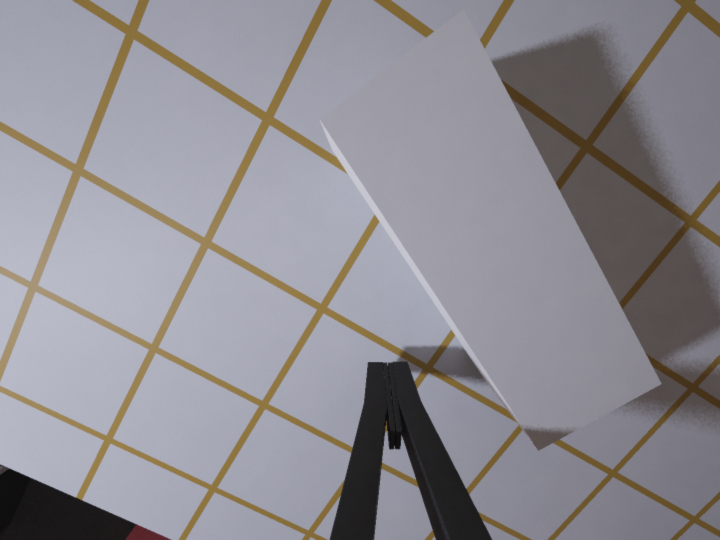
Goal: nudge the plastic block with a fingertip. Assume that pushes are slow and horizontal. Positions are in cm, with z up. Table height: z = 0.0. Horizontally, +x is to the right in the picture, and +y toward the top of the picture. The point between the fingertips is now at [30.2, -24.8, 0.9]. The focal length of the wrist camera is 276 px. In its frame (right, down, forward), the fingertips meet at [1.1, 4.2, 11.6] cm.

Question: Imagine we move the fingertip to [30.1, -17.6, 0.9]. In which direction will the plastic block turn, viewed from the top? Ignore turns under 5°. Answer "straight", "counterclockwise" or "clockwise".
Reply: clockwise
